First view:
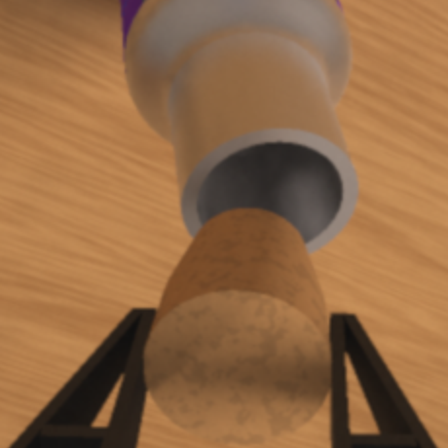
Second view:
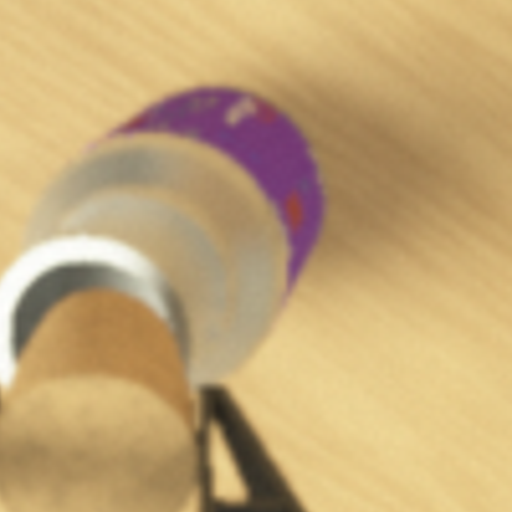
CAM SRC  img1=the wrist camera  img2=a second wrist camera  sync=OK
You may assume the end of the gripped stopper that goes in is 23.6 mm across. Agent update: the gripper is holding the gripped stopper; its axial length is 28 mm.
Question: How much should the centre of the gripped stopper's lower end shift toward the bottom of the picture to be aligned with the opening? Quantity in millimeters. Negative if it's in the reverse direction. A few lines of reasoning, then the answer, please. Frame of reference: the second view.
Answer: Leading end at (105, 350), opening at (88, 341)
Gap along the axis ≈ 10.9 mm
Pushed straight in, it lands at (123, 327)
Its miss has a component of 15.2 px toward the top of the picture
Scale that way ≈ 6.89 px/mm
Offset = 15.2 / 6.89 = 2.2 mm
=> 2.2

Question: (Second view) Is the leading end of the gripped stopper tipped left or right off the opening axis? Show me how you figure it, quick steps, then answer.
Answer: Leading end at (105, 350)
20 mm back along its center line: (96, 432)
If it were straight, that would be at (65, 399)
The difference has a component of 28.0 px right
At about 8.0 px/mm, that's 28.0 / 8.0 = 3.5 mm
Its tail end leans asin(3.5 / 20) = 10° that way, so its leading end points left
=> Left

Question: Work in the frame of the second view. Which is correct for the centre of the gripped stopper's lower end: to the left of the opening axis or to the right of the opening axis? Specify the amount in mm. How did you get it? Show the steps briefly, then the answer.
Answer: Leading end at (105, 350), opening at (88, 341)
Gap along the axis ≈ 10.9 mm
Pushed straight in, it lands at (123, 327)
Its miss has a component of 35.3 px right
Scale that way ≈ 7.0 px/mm
Offset = 35.3 / 7.0 = 5.0 mm
=> Right, 5.0 mm

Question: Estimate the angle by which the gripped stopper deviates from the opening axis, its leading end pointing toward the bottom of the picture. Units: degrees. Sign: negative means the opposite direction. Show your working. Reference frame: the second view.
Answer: Leading end at (105, 350)
20 mm back along its center line: (96, 432)
If it were straight, that would be at (65, 399)
The difference has a component of 33.3 px toward the bottom of the picture
At about 7.77 px/mm, that's 33.3 / 7.77 = 4.3 mm
Its tail end leans asin(4.3 / 20) = 12° that way, so its leading end points toward the top of the picture
=> -12
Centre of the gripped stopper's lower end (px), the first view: (248, 259)
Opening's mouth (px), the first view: (270, 200)
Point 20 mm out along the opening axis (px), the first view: (290, 288)
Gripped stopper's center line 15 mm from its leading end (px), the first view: (243, 315)
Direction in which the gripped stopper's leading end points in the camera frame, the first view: [0.03, -0.42, 0.91]
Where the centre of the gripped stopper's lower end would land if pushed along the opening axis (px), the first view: (240, 214)

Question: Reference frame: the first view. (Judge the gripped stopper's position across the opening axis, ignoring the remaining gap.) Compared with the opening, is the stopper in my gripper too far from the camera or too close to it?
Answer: It's too far from the camera.

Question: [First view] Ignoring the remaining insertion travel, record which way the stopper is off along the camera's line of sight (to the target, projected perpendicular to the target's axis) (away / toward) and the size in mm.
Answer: Away, 1.5 mm
